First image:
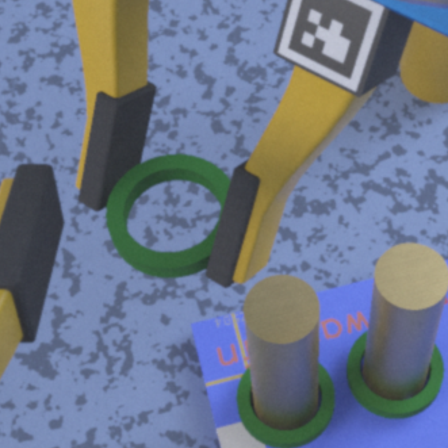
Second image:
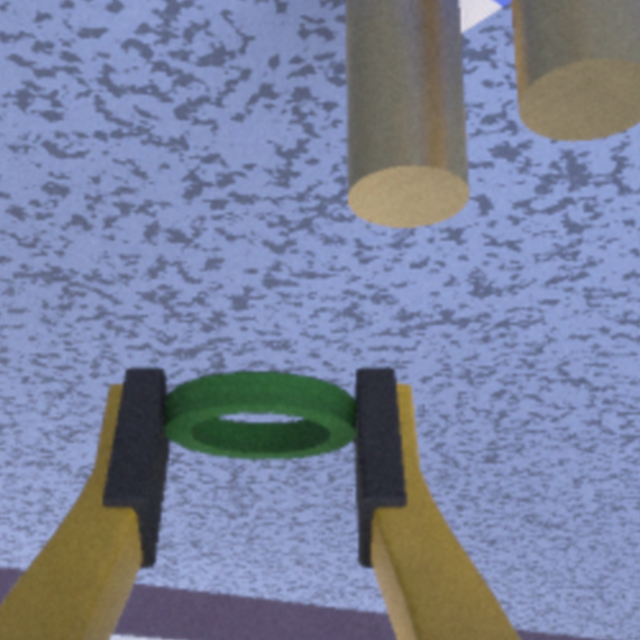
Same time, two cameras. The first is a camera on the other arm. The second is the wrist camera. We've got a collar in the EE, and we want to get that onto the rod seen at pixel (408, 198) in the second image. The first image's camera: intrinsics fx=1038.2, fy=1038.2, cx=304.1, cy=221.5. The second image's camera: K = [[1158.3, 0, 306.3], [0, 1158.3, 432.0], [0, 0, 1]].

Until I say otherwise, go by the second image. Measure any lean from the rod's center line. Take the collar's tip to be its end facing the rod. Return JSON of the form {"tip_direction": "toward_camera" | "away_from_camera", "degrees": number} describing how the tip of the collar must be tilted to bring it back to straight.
{"tip_direction": "away_from_camera", "degrees": 2}

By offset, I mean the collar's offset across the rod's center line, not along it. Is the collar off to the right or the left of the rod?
It's off to the left.

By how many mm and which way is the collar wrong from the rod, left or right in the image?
20.7 mm left

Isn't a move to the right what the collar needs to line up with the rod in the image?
Yes

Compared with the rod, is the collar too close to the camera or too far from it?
Too far

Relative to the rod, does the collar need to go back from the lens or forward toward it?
Forward toward the lens, 6.1 mm.

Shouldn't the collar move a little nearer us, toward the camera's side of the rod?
Yes
